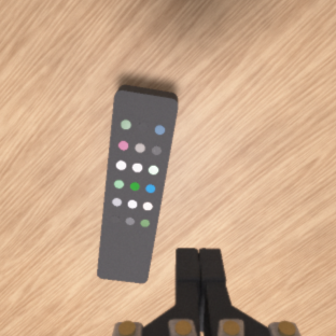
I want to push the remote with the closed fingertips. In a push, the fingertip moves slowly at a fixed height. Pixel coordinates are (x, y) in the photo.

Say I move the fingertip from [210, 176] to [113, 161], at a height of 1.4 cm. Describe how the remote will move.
It slides, and turns counterclockwise by about 30° (seen from above).
